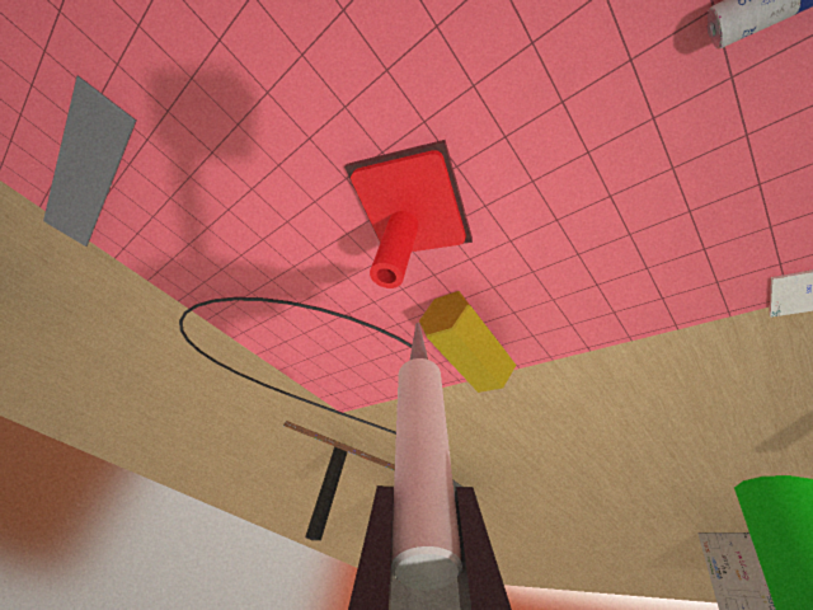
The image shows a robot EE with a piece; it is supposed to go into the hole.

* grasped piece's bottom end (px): [417, 324]
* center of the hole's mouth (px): [386, 276]
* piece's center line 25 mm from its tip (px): [418, 355]
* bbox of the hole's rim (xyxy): [376, 268, 396, 283]
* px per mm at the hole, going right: 2.0
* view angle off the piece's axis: 31°
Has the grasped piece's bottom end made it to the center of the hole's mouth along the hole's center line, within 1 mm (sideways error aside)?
no
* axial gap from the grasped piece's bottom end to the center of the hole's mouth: 21.2 mm
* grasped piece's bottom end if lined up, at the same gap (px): [376, 307]
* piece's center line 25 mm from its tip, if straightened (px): [407, 368]
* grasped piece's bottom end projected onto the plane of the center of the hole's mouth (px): [424, 292]
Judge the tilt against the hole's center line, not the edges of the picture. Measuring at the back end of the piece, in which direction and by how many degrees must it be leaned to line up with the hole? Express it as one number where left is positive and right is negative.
+6°
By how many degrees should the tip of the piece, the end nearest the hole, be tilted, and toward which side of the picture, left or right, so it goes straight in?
6° to the right
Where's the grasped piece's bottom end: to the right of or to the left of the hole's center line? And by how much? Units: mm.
20.8 mm right
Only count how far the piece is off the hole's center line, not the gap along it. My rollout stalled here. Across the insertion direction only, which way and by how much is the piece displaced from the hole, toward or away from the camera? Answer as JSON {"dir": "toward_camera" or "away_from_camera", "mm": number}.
{"dir": "away_from_camera", "mm": 3.7}
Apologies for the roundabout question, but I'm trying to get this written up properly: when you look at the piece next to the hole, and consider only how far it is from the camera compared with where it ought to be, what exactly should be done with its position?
Move it closer to the camera
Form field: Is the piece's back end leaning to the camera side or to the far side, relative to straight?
The back end leans 21° to the camera side.
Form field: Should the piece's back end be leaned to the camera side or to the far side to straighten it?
The back end should be leaned 21° to the far side.
